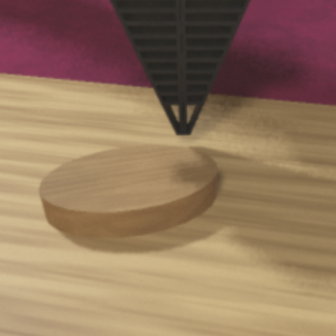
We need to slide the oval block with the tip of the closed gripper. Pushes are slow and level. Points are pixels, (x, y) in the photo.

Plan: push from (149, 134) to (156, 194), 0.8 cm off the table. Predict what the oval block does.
It slides, and turns clockwise by about 25° (seen from above).
